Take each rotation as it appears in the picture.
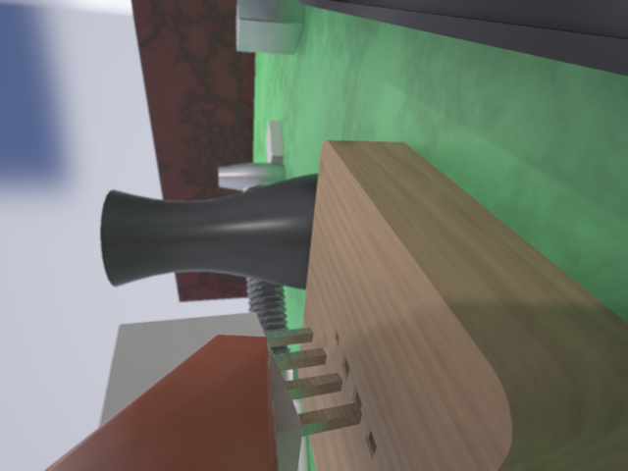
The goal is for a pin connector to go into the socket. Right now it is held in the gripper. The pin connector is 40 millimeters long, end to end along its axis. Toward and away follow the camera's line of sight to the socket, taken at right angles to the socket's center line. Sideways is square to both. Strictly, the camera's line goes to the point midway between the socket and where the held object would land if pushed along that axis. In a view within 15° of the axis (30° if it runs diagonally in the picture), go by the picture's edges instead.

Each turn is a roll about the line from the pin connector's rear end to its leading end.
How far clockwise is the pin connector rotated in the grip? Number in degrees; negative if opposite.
9
